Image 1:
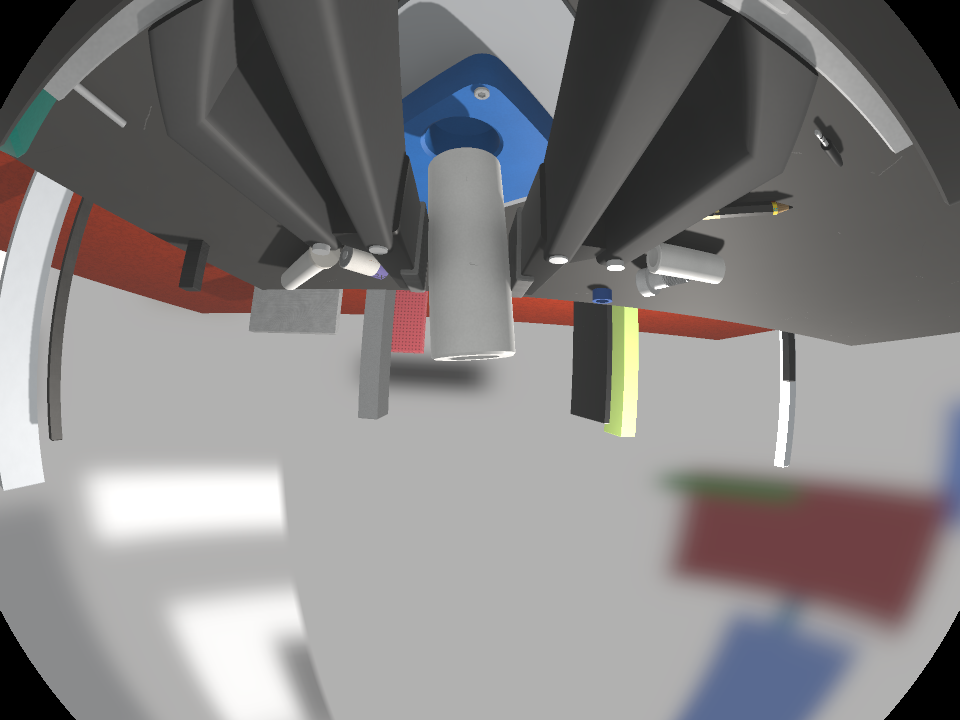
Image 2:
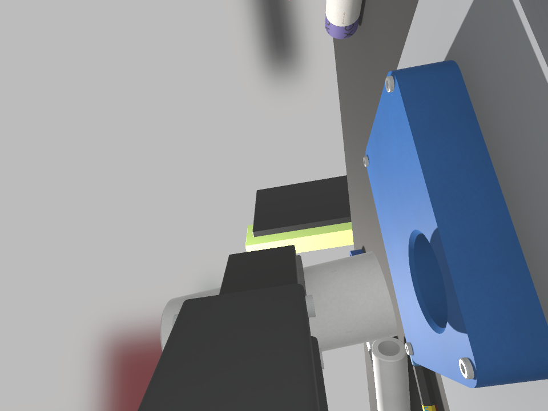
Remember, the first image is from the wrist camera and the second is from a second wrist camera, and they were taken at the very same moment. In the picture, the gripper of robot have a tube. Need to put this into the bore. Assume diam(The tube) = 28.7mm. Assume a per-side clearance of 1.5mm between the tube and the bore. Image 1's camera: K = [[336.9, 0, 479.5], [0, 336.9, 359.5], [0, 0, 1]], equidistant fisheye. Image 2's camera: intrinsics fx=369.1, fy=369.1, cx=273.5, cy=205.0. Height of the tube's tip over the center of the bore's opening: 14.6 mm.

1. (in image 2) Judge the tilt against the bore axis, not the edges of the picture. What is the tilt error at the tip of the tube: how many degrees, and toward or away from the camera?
4° toward the camera

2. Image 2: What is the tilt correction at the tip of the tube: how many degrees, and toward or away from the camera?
4° away from the camera

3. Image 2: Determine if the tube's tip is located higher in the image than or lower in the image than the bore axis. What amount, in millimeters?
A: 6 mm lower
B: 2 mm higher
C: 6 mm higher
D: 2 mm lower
D

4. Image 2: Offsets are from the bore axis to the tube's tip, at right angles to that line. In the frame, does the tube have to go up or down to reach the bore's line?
It has to go up in the frame.

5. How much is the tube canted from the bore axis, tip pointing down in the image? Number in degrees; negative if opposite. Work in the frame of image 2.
-4

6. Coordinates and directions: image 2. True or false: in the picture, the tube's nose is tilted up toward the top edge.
True

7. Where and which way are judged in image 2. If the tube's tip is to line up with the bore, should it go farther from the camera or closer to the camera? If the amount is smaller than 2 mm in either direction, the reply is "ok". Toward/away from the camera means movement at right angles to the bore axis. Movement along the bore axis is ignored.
ok

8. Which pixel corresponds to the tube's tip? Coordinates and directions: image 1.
(464, 169)

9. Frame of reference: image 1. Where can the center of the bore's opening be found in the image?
(461, 143)

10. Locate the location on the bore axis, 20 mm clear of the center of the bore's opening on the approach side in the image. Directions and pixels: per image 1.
(458, 180)

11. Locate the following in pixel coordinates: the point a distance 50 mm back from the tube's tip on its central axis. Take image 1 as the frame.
(469, 286)

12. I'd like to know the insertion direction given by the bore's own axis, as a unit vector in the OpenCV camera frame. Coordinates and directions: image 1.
[0.05, -1.00, 0.06]

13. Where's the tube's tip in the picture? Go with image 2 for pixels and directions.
(383, 292)

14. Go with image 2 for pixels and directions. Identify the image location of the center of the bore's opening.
(425, 280)

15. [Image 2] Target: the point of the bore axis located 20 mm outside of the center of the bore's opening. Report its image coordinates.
(366, 288)

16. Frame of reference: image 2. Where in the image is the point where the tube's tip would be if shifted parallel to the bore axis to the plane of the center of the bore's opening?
(426, 286)

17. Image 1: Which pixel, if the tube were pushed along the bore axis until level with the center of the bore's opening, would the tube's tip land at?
(466, 142)

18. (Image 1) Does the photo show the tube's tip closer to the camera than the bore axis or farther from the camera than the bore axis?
closer

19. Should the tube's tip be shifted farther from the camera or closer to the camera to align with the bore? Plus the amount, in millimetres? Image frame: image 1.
farther, 1 mm
